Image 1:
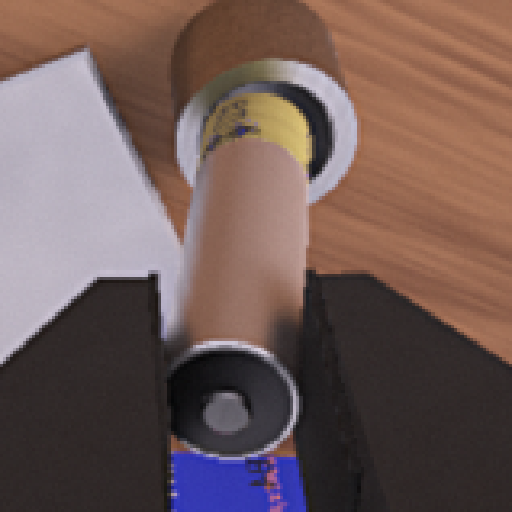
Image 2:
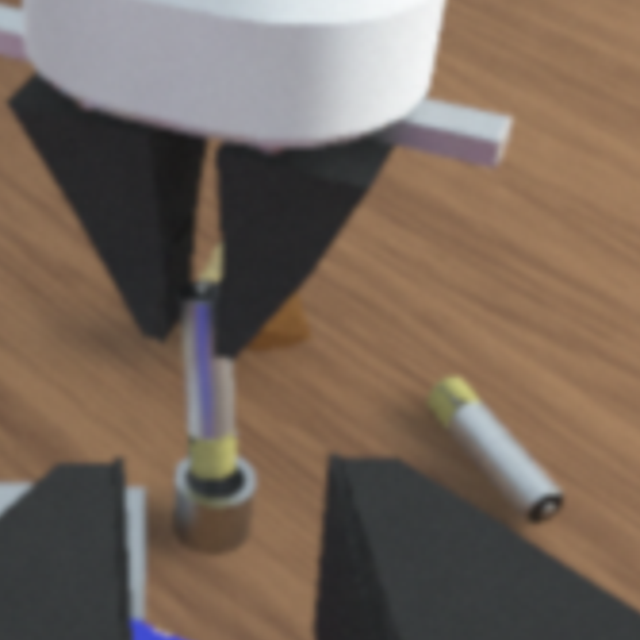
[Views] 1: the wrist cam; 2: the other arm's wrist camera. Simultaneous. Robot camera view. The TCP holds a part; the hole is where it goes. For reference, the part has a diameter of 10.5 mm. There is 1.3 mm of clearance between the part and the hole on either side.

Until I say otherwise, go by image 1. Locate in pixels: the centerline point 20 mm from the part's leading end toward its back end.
(245, 240)
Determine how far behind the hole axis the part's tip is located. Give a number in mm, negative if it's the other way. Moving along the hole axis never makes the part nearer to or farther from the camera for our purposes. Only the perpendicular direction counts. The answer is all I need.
-1.6
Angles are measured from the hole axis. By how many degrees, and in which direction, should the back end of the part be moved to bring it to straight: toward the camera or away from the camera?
7°, away from the camera
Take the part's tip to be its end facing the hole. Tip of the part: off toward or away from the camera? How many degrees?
Away, 7°
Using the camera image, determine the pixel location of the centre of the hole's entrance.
(266, 141)
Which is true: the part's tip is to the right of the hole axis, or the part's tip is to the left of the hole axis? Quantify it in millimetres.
1.0 mm left
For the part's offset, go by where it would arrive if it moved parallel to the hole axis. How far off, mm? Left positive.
1.0 mm
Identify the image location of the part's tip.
(256, 140)
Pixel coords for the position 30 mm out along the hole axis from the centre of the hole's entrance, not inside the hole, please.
(303, 330)
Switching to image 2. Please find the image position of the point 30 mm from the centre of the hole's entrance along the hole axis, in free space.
(224, 373)
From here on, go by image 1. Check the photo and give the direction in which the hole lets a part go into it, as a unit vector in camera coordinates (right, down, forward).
[-0.02, -0.61, 0.79]
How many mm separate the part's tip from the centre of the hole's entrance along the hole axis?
2.0 mm
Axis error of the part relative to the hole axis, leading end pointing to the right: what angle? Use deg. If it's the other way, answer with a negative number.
7
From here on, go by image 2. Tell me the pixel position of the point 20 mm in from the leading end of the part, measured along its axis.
(208, 389)
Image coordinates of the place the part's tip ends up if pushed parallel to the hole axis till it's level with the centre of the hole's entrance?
(212, 473)
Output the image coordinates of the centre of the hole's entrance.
(215, 478)
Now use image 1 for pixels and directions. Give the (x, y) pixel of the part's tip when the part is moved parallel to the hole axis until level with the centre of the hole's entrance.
(254, 129)
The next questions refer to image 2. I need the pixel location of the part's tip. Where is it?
(212, 466)
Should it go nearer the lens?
Yes
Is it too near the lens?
No
